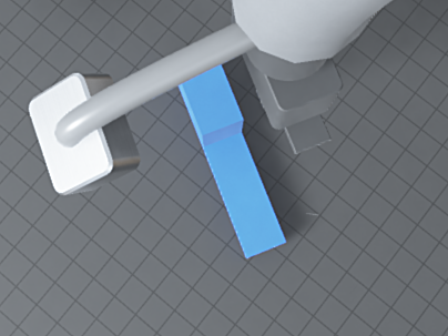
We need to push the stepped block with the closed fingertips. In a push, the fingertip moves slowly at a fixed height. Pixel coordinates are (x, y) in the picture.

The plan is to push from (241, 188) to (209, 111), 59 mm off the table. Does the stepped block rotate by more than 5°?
No.
